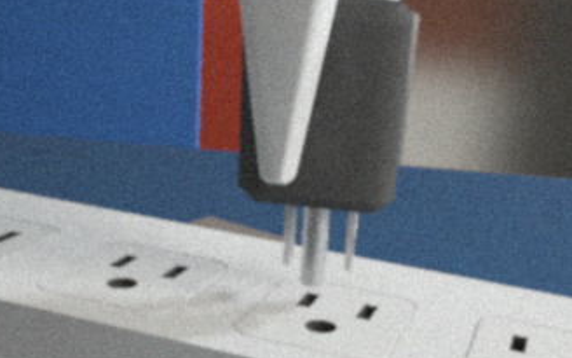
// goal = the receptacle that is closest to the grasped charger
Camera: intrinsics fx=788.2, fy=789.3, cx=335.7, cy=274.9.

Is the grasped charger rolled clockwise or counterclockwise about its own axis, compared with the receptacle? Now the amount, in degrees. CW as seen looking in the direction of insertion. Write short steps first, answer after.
Across its tip, its midline runs from (280, 269) to (350, 276)
Matched to the receptacle, that would run from (282, 266) to (348, 279)
So it's rolled about 12° counterclockwise
Final answer: Counterclockwise, 12°
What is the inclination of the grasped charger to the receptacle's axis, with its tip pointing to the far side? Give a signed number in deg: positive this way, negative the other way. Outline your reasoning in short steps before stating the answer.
If it were straight, the grasped charger would be seen about 69° from end-on
It's seen about 68° from end-on
Its tail end leans 69 - 68 = 1° to the near side, so its tip points to the far side
Final answer: 1
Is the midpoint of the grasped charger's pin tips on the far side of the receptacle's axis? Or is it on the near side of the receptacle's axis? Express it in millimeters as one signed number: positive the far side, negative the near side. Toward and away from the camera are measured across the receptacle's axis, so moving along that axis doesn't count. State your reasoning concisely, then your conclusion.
Tip at (315, 273), receptacle at (329, 315)
Gap along the axis ≈ 6.8 mm
Pushed straight in, it lands at (312, 303)
Its miss has a component of 9.6 px to the far side
Scale that way ≈ 2.0 px/mm
Offset = 9.6 / 2.0 = 4.8 mm
Final answer: 4.8
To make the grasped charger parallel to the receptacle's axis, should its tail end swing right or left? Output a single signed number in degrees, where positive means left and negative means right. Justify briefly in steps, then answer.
Tip at (315, 273)
50 mm back along its center line: (334, 14)
If it were straight, that would be at (337, 14)
The difference has a component of 3.1 px left
At about 5.58 px/mm, that's 3.1 / 5.58 = 0.6 mm
Its tail end leans asin(0.6 / 50) = 1° that way, so its tip points right
Final answer: -1
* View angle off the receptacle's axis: 66°
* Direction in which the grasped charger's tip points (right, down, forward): [-0.08, 0.92, 0.37]
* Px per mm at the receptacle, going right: 5.0
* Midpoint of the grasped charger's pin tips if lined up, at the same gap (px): (332, 283)
